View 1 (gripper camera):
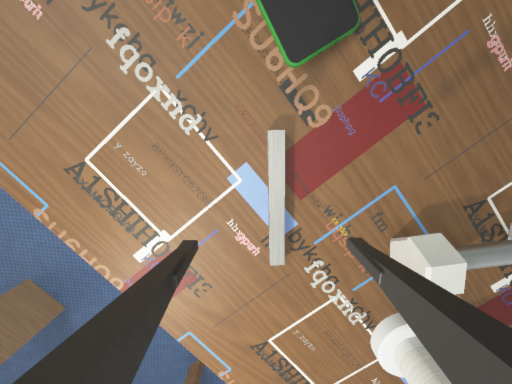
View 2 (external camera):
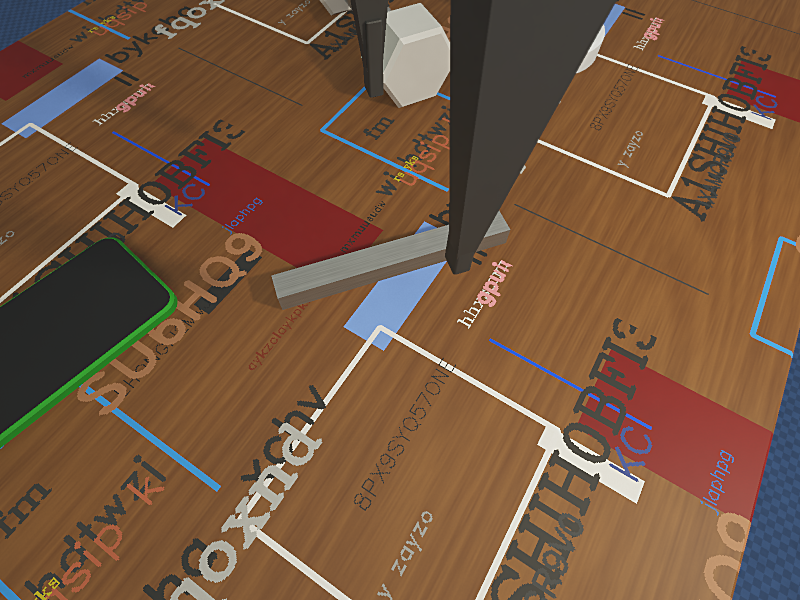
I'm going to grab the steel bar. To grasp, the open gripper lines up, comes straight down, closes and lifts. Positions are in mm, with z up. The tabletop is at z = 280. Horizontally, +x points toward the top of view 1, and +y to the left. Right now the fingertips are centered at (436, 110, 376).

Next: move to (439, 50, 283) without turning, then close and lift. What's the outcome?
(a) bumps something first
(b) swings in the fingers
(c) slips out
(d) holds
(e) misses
a
